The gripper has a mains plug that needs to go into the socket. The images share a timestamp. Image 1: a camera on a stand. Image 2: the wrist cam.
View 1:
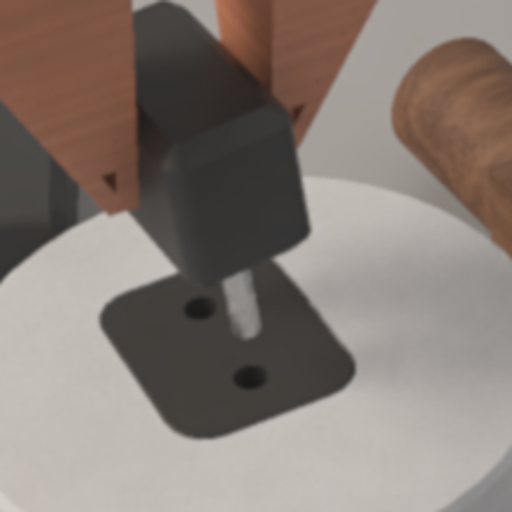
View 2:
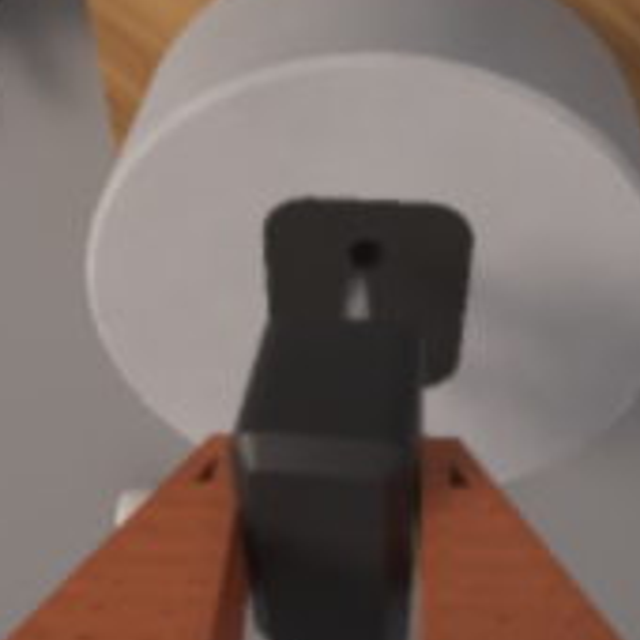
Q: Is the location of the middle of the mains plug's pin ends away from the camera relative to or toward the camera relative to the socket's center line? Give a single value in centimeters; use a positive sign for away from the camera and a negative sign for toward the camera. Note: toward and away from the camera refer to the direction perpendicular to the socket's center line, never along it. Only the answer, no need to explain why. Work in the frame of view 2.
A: -0.04
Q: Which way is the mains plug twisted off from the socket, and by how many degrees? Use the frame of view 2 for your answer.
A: Counterclockwise, 2°
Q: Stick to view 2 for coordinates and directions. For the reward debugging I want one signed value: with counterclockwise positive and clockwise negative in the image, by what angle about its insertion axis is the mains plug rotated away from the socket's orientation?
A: 2°
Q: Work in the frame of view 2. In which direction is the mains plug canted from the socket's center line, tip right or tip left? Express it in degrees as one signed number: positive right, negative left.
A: +3
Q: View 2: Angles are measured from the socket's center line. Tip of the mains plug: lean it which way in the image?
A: Left
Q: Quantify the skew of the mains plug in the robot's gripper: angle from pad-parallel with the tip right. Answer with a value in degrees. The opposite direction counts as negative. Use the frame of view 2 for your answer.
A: +4
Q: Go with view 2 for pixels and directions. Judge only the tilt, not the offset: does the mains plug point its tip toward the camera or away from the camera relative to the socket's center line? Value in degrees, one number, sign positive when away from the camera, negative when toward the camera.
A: +2
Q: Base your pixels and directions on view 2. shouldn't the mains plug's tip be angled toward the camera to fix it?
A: yes
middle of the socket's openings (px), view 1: (225, 342)
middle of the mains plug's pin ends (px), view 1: (219, 299)
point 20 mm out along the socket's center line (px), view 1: (213, 243)
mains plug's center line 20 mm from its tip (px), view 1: (197, 197)
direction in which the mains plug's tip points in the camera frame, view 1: [0.17, 0.74, 0.64]
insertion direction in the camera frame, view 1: [0.10, 0.74, 0.67]
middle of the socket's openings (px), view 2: (366, 301)
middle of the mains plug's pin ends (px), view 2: (363, 335)
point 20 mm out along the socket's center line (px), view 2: (358, 393)
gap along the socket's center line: 0.83 cm
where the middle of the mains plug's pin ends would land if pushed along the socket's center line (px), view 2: (366, 299)
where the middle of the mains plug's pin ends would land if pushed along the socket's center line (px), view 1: (225, 340)
